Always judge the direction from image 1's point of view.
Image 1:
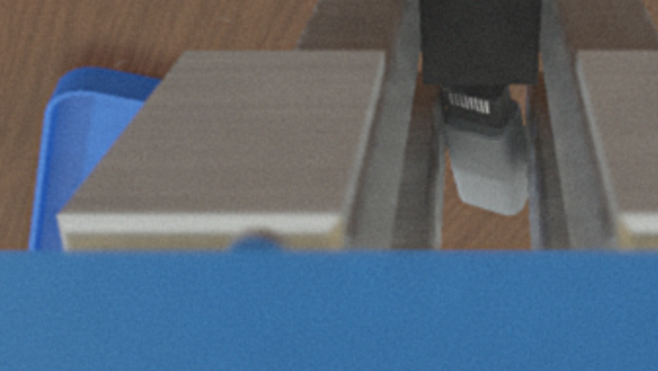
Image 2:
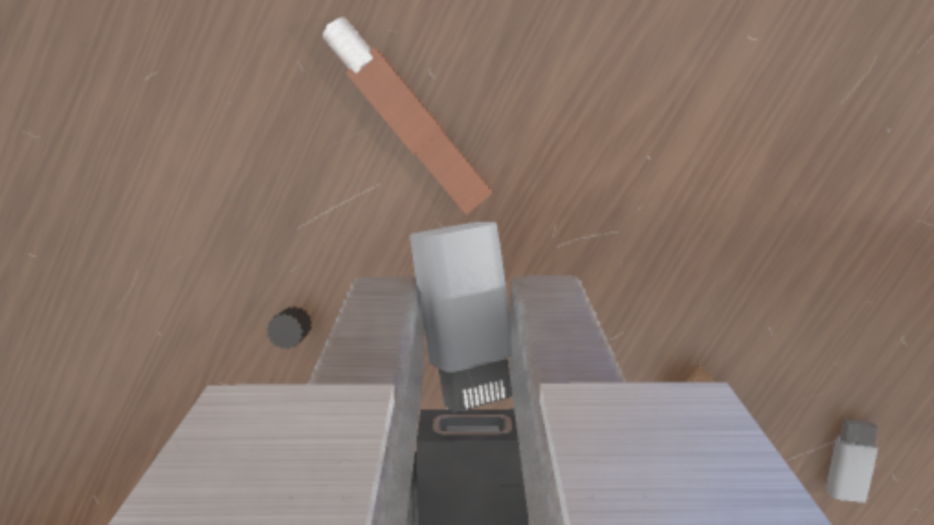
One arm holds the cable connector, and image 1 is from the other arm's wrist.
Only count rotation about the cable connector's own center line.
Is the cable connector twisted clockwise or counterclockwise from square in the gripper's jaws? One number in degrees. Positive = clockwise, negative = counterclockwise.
25
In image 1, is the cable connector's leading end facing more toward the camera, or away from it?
toward
